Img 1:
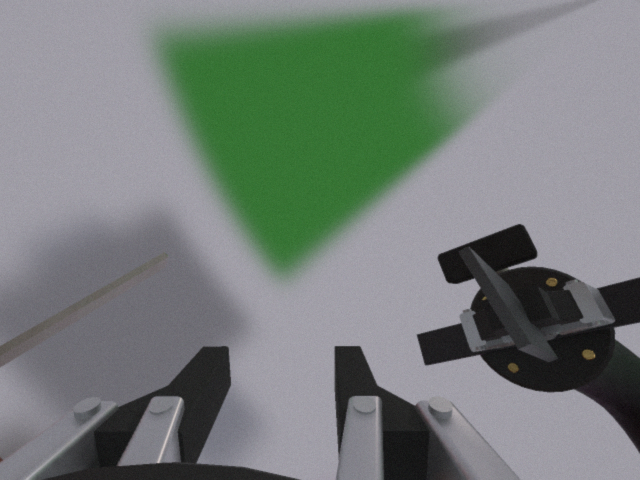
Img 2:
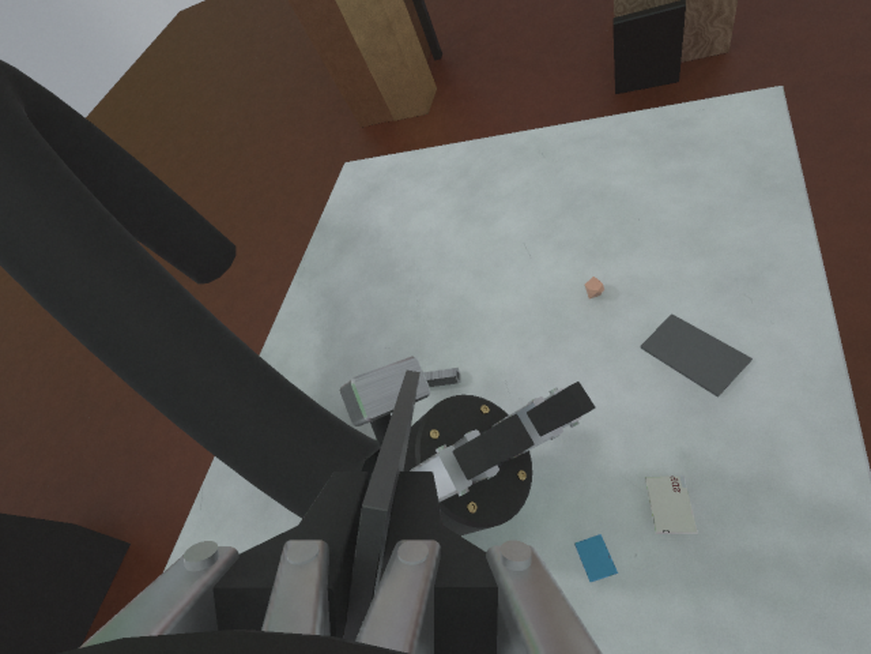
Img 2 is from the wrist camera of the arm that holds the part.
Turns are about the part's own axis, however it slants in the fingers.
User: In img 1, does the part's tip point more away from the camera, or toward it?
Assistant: Toward

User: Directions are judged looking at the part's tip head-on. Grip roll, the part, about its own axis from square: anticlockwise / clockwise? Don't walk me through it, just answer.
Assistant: Anticlockwise

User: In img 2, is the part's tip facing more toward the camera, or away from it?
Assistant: Away

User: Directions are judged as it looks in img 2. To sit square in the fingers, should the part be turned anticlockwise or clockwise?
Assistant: Anticlockwise

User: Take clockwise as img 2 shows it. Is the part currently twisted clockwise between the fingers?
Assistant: Yes

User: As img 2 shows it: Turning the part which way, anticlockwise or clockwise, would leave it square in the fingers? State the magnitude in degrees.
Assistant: 10 deg anticlockwise
